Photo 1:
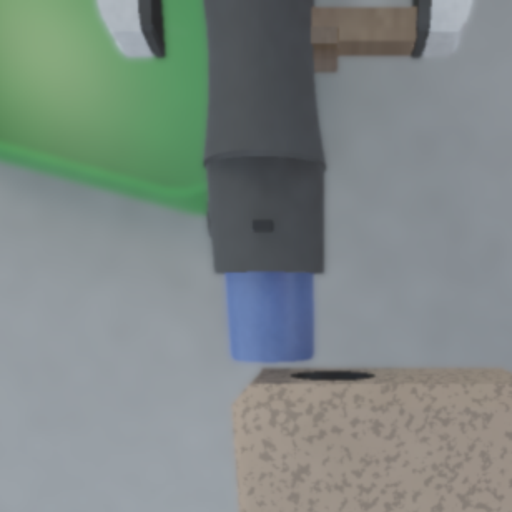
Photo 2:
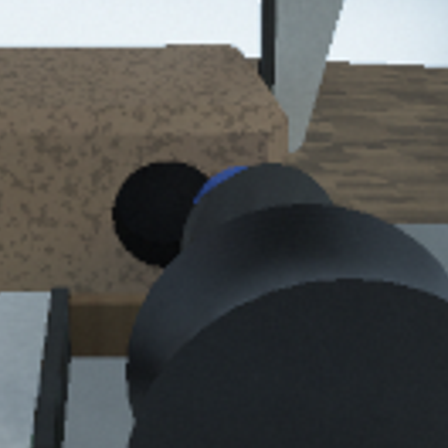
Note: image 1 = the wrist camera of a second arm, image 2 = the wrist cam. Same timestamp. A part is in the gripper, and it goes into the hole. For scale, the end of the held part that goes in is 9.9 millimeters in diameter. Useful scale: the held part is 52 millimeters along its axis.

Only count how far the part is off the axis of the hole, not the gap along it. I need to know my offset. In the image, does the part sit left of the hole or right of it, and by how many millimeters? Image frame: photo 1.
Left of it, 7.1 mm
